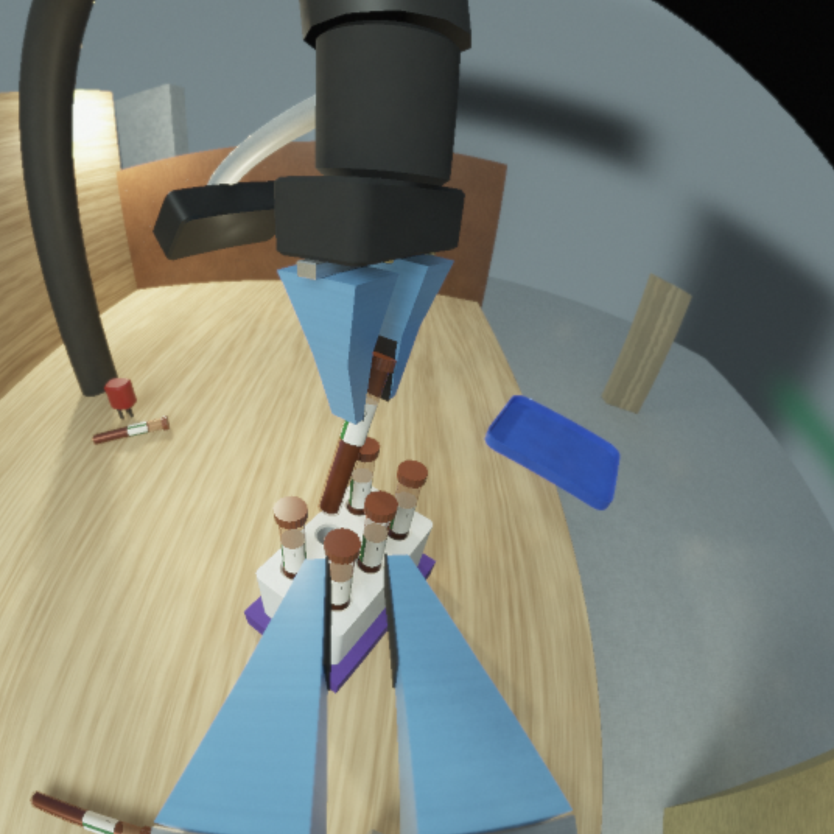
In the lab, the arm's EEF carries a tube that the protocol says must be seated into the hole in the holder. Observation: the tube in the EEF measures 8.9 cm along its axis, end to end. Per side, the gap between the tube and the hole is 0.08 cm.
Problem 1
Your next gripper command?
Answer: Tilt the tube's tail end 14 degrees to the left and 16 degrees nearer to the camera, pivoting on its tip. Shift the tube 0.8 mm to the right and 1.5 mm nearer to the camera. Then guide it straight in.
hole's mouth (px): [328, 534]
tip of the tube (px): [328, 510]
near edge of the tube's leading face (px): [328, 516]
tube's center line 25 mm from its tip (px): [341, 471]
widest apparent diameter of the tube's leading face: 21 px
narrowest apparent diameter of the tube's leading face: 11 px
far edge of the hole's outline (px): [329, 525]
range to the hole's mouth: 23.5 cm
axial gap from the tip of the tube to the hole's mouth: 20.2 mm
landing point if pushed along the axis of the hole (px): [327, 532]
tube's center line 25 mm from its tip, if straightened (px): [329, 478]
